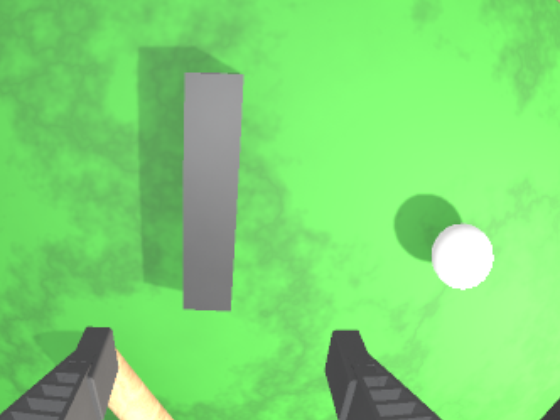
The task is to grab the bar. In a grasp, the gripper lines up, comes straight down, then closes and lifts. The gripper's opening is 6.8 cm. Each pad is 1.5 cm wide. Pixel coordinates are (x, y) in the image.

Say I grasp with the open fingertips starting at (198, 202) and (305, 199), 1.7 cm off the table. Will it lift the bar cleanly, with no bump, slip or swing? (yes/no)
no
